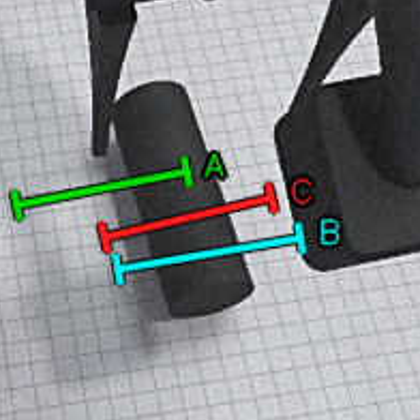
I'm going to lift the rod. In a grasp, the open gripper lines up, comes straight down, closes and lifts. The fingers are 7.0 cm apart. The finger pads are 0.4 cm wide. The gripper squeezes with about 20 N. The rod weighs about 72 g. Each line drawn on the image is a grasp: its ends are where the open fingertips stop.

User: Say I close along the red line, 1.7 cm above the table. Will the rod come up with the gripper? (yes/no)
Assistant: yes
